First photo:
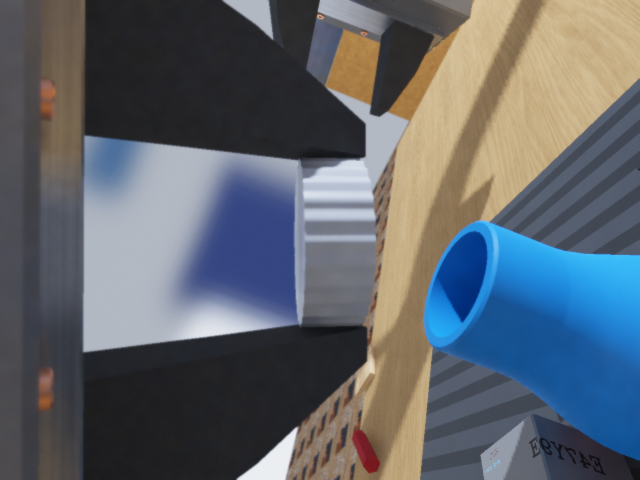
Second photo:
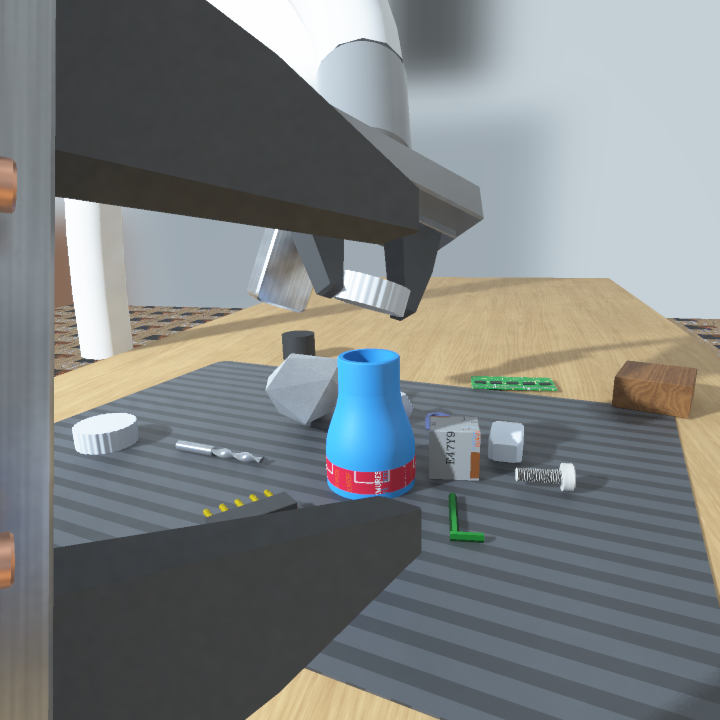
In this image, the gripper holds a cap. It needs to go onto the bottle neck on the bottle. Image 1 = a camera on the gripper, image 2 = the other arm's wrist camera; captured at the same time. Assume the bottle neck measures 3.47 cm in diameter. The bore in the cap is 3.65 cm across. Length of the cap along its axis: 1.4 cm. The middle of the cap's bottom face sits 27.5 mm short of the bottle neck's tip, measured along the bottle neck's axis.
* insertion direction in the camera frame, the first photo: [0.93, 0.36, 0.07]
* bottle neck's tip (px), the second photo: [368, 355]
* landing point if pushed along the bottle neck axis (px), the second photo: [367, 355]
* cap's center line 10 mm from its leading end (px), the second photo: [371, 288]

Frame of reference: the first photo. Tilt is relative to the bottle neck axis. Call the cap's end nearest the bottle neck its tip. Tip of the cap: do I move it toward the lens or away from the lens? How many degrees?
Toward the lens, 3°

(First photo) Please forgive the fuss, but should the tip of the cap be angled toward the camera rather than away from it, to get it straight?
Yes
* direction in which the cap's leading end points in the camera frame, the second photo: [-0.27, 0.96, 0.04]
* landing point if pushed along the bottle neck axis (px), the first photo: [455, 279]
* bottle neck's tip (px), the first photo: [454, 283]
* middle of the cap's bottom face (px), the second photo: [366, 306]

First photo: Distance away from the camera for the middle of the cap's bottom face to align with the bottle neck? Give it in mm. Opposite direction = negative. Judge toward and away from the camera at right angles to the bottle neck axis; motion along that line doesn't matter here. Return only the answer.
-0.2
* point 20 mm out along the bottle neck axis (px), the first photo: [382, 255]

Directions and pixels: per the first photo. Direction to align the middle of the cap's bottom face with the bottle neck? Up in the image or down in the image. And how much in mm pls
0.9 mm down
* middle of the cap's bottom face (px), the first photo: [356, 241]

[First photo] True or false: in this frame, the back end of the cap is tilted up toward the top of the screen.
False
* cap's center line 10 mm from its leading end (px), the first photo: [316, 242]
